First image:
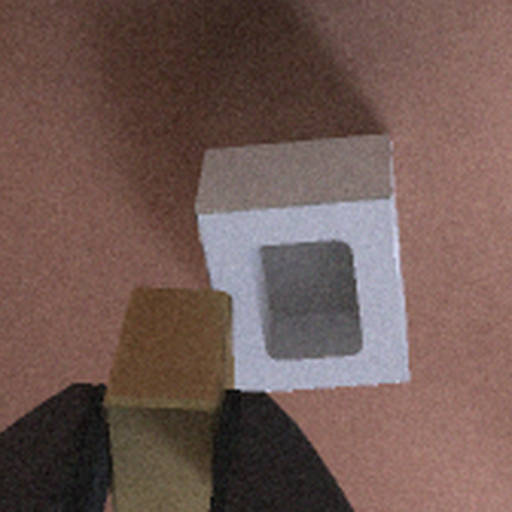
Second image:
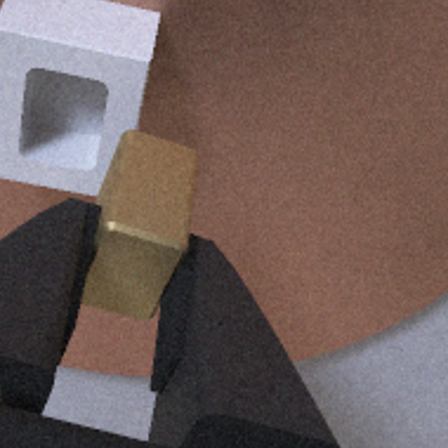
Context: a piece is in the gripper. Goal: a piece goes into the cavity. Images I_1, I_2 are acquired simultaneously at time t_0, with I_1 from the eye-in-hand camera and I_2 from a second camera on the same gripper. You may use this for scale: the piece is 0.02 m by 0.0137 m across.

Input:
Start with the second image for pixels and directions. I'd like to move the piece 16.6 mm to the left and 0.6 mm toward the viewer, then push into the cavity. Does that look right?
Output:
Not yet. Tilt the piece's tail end 2.3° toward the viewer, pivoting on its leading end. Turn it 8.5° anticlockwise, as seen from its tail end. Then make that move, and guide it straight in.
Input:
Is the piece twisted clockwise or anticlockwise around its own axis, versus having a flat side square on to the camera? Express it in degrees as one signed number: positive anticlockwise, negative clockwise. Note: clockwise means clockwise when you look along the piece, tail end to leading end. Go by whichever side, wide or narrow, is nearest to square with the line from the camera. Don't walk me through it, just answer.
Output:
-9.9
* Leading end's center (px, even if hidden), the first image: (184, 345)
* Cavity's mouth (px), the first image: (307, 302)
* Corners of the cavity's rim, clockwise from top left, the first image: (246, 247), (350, 238), (364, 354), (268, 362)
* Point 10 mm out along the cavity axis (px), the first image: (305, 348)
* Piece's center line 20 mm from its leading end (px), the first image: (166, 444)
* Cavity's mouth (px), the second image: (62, 121)
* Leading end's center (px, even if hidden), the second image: (146, 177)
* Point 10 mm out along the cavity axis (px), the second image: (51, 155)
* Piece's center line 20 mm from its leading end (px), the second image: (131, 259)
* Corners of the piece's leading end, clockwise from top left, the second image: (129, 128), (196, 150), (162, 221), (99, 201)
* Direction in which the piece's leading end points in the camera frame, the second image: [0.03, -0.67, 0.74]
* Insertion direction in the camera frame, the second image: [0.02, -0.64, 0.77]
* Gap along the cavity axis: 9.2 mm
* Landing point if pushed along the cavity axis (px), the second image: (152, 145)
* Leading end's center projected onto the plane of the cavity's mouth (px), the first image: (191, 304)
